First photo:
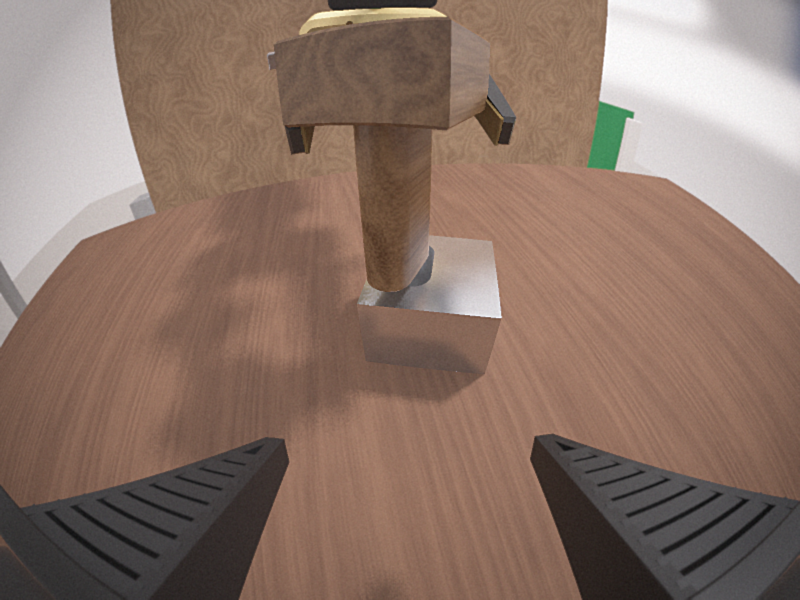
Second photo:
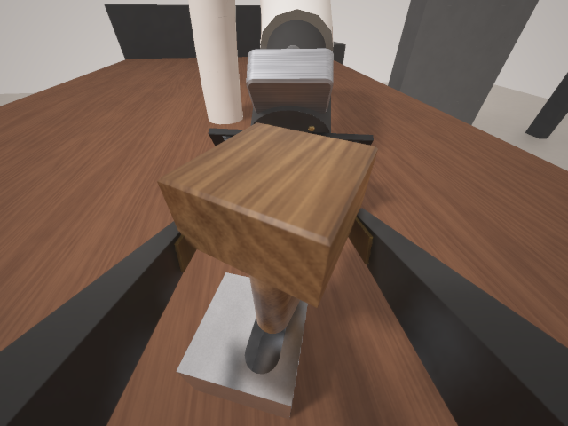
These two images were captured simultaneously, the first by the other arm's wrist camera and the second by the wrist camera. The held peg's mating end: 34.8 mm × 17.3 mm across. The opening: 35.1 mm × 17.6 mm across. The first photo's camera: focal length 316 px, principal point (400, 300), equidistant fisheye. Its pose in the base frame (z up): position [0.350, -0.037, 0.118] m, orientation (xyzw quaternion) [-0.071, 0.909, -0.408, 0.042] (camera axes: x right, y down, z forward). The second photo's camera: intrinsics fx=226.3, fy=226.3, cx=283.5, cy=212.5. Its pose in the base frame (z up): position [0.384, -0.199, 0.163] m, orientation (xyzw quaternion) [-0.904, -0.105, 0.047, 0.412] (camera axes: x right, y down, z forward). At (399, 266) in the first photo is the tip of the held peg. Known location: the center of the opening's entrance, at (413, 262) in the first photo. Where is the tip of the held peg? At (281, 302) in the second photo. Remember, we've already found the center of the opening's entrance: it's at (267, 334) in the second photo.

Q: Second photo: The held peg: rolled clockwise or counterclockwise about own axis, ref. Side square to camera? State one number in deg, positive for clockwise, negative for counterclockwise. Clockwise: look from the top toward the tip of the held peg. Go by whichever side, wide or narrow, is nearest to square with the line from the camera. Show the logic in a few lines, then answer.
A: Across its tip, its midline runs from (269, 296) to (293, 309)
Square to the camera, that would run from (267, 303) to (295, 302)
So it's rolled about 29° clockwise
=> 29

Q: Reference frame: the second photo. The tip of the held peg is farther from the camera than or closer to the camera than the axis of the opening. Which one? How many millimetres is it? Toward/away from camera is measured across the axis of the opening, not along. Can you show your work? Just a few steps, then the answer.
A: The second photo: tip at (281, 302), opening at (267, 334)
The first photo: tip at (399, 266), opening at (413, 262)
Let g be the gap along the axis, d the offset away from the second photo's camera, and s the offset to the right in the second photo
s ≈ 8.4 mm
In the second photo it looks 14.2 mm out along the axis: 0.36 g + 0.93 d - 0.08 s = 14.2
In the first photo it looks -1.8 mm out along the axis: 0.82 g - 0.56 d - 0.11 s = -1.8
Solving: g = 7.8 mm, d = 13.0 mm
=> farther, 13.0 mm

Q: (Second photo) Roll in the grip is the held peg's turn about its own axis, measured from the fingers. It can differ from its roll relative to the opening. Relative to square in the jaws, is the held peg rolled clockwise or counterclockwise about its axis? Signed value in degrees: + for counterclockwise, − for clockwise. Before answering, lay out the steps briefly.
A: Across its tip, its midline runs from (269, 296) to (293, 309)
Square in the fingers, that would run from (267, 303) to (295, 302)
So it's rolled about 31° clockwise
=> -31

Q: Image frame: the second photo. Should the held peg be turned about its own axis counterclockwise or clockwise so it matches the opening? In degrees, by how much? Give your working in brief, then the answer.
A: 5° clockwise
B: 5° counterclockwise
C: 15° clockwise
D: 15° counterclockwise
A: Across its tip, its midline runs from (269, 296) to (293, 309)
Matched to the opening, that would run from (267, 299) to (295, 306)
So it's rolled about 15° clockwise
=> D

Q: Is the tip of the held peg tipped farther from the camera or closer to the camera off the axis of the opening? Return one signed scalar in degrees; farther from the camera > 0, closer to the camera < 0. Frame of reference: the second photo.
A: 0
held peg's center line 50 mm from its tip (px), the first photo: (396, 142)
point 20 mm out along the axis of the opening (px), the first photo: (413, 223)
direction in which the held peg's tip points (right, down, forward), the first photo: [0.02, 0.75, 0.66]
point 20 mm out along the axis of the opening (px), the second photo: (265, 317)
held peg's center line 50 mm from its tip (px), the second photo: (280, 242)
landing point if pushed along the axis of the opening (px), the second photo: (281, 309)
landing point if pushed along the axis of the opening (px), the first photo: (399, 281)

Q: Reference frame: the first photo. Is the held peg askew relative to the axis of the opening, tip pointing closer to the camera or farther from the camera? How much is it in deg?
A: 0°
